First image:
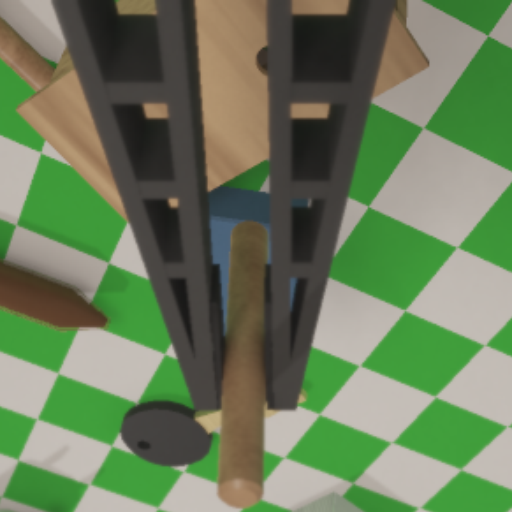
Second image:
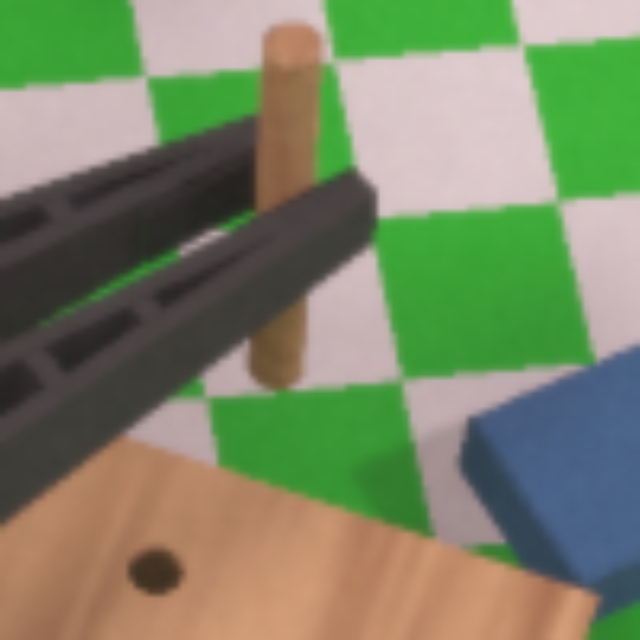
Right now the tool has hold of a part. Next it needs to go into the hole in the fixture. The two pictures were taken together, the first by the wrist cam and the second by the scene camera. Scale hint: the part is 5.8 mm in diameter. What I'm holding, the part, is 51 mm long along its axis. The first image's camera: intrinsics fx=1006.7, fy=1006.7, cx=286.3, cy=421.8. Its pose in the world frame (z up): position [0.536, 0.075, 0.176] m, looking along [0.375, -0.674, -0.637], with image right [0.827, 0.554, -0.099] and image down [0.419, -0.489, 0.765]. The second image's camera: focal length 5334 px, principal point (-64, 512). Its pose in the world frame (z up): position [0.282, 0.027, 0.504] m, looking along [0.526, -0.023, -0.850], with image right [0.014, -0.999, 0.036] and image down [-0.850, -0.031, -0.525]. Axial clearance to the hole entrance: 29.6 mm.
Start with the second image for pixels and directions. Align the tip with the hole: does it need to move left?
yes

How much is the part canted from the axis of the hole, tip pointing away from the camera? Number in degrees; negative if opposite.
-4

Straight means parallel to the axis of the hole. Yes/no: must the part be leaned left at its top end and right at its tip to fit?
no

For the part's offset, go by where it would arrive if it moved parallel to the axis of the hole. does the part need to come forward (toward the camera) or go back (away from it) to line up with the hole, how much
forward, 7.3 mm

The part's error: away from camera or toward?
Away from the camera.

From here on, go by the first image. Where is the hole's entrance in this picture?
(273, 61)

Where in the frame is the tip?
(249, 232)

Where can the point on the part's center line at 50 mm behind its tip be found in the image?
(240, 494)

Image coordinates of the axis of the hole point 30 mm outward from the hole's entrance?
(251, 171)

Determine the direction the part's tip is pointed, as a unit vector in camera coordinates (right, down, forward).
[0.00, -0.77, 0.64]

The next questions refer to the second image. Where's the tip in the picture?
(275, 372)

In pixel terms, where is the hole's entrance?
(155, 570)

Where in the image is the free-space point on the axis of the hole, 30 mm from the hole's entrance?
(177, 416)

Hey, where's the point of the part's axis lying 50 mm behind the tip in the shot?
(293, 43)

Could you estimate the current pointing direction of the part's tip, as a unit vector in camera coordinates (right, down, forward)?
[0.02, 0.59, 0.80]

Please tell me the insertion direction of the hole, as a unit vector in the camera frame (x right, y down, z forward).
[-0.04, 0.53, 0.85]

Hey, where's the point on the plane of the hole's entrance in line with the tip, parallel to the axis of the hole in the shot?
(250, 525)

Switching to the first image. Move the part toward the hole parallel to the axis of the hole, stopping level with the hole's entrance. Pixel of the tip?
(270, 122)
